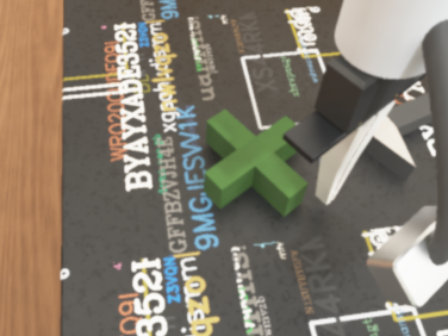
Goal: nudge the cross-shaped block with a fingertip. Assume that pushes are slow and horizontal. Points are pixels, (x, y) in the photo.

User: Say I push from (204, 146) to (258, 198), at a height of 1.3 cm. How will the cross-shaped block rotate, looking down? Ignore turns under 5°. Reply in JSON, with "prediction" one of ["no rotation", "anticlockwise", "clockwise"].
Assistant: {"prediction": "anticlockwise"}
